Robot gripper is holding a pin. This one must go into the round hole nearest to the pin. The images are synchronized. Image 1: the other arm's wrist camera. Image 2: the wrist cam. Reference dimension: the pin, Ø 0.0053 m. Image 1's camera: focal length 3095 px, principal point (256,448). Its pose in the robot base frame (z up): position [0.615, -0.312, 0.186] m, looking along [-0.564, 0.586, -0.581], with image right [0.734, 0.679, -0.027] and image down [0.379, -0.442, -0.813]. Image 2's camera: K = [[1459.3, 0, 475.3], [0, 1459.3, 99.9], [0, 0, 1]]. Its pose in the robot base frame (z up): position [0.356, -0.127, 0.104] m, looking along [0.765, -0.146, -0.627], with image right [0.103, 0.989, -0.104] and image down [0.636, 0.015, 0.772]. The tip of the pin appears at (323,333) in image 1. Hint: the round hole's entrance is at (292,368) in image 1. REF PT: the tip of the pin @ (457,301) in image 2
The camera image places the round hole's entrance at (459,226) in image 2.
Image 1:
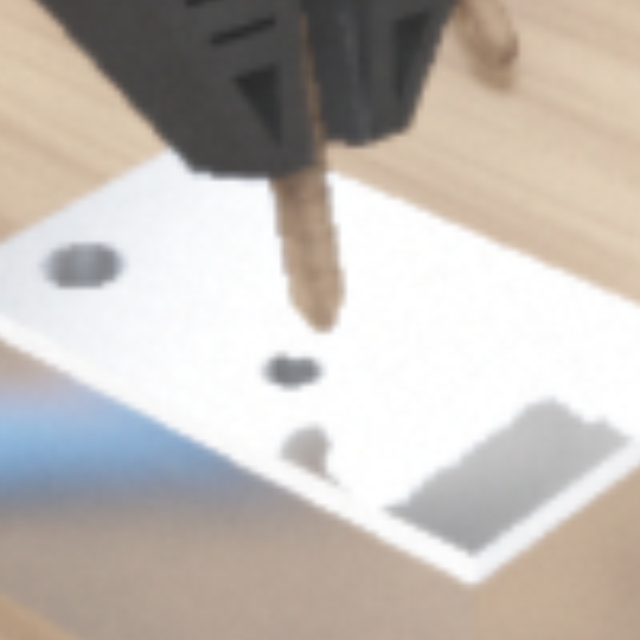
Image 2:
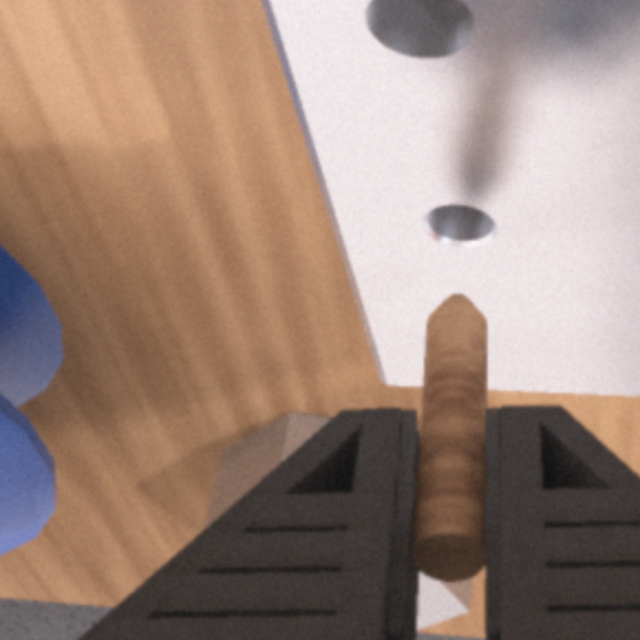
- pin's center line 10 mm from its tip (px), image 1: (306,223)
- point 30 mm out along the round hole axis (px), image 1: (285,68)
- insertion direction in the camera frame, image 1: [0.03, 0.81, 0.58]
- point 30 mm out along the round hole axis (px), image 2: (415,559)
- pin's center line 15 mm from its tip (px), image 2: (454,428)
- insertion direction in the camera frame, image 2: [0.10, -0.77, 0.63]
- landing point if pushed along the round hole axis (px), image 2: (464,250)
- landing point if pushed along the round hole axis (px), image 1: (324,384)
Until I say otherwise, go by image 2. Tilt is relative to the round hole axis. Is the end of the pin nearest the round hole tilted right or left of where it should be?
left
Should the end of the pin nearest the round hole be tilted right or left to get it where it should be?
right
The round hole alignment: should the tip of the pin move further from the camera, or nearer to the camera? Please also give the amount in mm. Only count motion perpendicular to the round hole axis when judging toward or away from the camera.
3.7 mm nearer
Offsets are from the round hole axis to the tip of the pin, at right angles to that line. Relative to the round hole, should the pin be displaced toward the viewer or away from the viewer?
Toward the viewer
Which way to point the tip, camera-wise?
Toward the camera.
